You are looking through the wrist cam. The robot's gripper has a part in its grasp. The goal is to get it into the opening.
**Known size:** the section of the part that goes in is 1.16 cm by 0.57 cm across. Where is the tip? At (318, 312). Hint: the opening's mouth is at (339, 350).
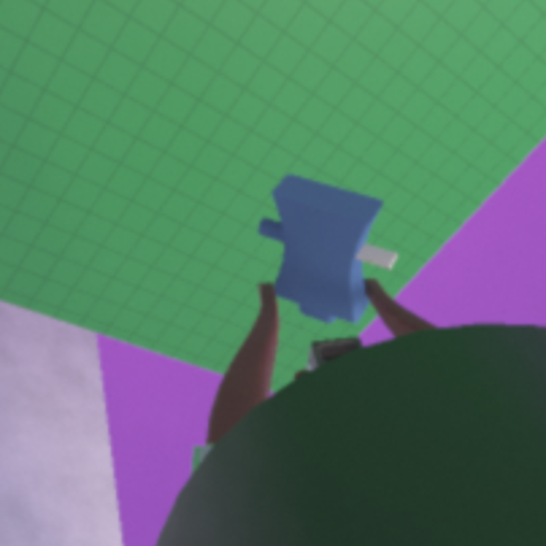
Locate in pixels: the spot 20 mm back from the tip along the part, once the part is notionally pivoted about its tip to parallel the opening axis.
(326, 262)

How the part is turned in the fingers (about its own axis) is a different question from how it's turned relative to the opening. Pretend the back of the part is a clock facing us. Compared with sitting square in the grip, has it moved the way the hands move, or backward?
It has moved the way the hands move, 31°.

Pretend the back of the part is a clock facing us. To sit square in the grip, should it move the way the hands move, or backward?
It should move backward, 31°.

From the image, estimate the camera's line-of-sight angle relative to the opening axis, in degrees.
41

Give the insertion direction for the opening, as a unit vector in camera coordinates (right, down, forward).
[-0.04, 0.69, 0.72]

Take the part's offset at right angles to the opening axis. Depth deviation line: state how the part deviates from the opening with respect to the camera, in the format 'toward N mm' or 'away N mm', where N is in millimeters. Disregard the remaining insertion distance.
away 2 mm

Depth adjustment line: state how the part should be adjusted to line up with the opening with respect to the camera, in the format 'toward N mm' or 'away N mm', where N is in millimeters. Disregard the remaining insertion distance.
toward 2 mm

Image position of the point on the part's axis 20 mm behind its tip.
(322, 260)

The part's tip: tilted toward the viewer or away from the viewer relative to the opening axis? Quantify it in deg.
2° toward

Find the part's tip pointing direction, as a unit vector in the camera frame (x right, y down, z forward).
[0.01, 0.73, 0.69]

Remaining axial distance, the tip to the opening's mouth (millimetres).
13 mm

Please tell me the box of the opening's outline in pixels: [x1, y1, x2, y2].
[319, 341, 358, 360]

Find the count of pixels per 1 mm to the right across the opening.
3.3

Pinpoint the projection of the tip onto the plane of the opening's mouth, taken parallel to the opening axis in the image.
(313, 341)

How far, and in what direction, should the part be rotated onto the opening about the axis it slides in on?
39 degrees counterclockwise

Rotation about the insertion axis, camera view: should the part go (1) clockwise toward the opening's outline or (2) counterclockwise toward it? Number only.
2

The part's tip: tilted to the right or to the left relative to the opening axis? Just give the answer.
right

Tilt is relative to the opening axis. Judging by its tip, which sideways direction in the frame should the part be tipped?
Left

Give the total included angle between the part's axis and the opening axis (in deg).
4
